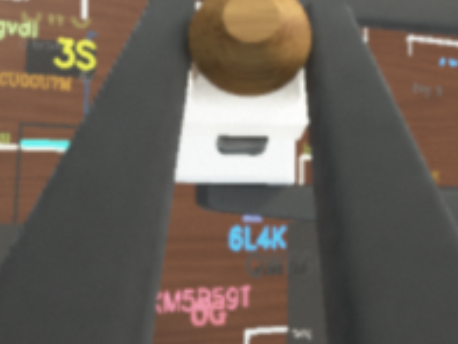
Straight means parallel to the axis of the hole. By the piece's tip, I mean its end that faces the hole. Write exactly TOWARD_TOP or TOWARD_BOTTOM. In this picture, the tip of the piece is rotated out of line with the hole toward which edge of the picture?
TOWARD_BOTTOM
